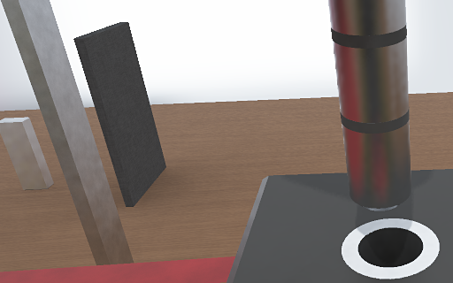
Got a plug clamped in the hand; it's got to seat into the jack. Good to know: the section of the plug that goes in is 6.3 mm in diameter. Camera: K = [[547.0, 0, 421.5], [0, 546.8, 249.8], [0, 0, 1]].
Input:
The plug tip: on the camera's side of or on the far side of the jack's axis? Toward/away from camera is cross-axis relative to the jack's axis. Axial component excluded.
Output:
Far side
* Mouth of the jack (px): (390, 246)
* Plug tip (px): (381, 199)
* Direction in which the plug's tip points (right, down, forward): [0.01, 0.78, 0.62]
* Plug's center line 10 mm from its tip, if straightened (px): (374, 108)
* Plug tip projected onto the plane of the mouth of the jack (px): (383, 232)
